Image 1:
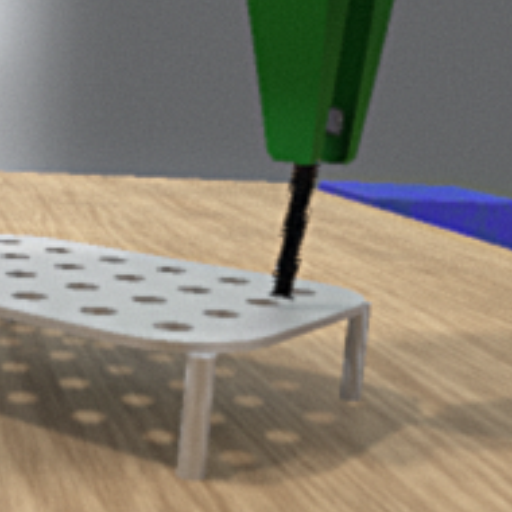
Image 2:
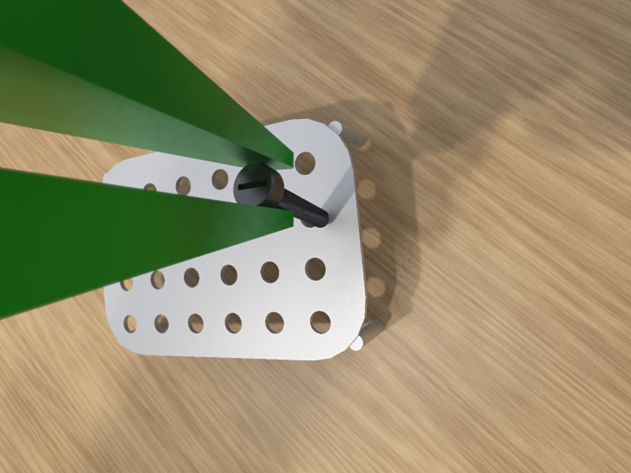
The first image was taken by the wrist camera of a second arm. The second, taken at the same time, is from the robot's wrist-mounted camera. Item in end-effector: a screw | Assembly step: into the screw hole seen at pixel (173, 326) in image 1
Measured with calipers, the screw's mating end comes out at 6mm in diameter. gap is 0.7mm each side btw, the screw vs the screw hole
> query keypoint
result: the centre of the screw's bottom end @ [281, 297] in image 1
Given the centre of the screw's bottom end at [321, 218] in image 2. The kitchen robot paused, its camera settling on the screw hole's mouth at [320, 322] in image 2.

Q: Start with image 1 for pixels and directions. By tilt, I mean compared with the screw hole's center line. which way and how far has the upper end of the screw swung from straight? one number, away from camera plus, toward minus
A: +8°
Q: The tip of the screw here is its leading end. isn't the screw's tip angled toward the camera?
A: yes
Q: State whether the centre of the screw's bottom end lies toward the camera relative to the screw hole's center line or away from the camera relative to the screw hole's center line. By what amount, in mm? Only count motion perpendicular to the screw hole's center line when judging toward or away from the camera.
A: Away, 26.0 mm
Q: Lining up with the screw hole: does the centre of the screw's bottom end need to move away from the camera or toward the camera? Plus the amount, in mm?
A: Toward, 26.0 mm
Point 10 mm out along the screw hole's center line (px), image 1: [177, 271]
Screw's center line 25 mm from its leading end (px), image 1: [304, 175]
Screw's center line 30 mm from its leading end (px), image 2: [272, 195]
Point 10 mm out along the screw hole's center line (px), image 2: [306, 329]
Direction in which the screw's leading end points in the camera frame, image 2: [0.42, 0.16, 0.90]
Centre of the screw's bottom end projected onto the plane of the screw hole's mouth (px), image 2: [323, 219]
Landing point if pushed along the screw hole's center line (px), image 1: [280, 306]
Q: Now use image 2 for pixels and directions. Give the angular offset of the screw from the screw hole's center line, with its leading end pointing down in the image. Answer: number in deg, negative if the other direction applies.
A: 10
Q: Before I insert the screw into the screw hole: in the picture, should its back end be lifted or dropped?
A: Dropped
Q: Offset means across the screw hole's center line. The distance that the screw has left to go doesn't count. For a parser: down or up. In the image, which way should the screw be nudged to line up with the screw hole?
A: down
